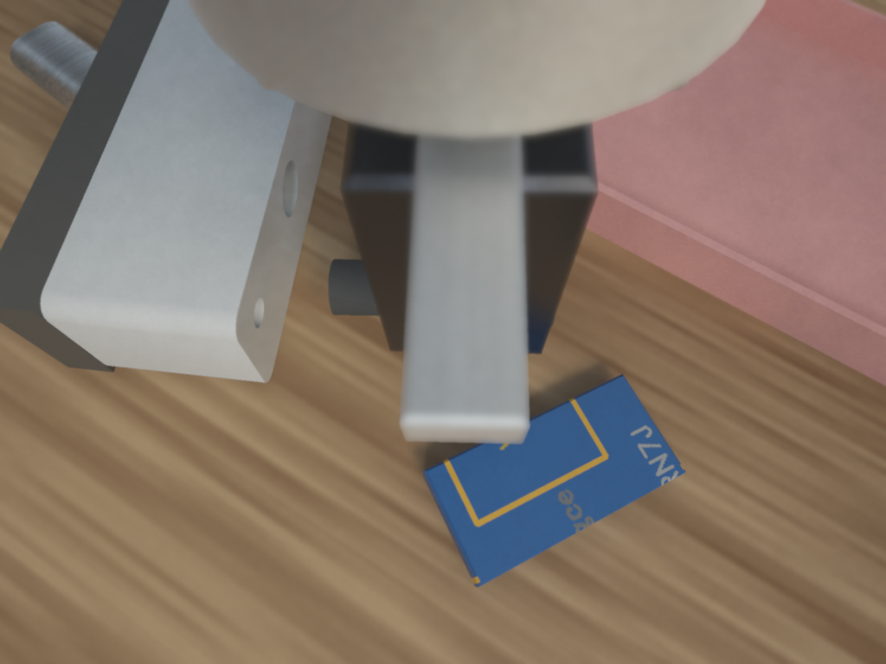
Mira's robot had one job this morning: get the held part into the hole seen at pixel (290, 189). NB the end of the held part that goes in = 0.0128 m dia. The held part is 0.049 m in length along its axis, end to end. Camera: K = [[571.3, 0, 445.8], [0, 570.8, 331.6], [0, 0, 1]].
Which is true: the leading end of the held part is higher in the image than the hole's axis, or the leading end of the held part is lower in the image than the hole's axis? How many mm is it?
21.5 mm lower
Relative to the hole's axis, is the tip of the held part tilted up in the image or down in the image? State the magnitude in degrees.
6° down
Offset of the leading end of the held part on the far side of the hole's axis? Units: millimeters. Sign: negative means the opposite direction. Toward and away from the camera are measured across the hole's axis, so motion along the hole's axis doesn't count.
-10.8
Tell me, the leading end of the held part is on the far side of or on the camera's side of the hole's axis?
Camera's side
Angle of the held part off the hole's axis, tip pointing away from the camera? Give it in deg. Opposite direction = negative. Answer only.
3
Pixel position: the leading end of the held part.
[334, 287]
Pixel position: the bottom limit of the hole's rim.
[288, 217]
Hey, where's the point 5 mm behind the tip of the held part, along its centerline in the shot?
[356, 287]
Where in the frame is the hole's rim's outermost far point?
[297, 192]
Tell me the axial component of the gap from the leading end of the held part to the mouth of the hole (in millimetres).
14.6
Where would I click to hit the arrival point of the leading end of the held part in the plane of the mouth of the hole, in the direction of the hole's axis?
[270, 279]
